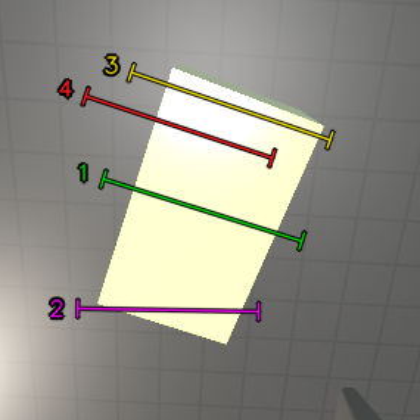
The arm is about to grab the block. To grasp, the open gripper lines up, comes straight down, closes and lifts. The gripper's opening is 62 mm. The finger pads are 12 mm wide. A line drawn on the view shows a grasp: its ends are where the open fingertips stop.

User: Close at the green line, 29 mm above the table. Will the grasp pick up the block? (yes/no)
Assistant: yes
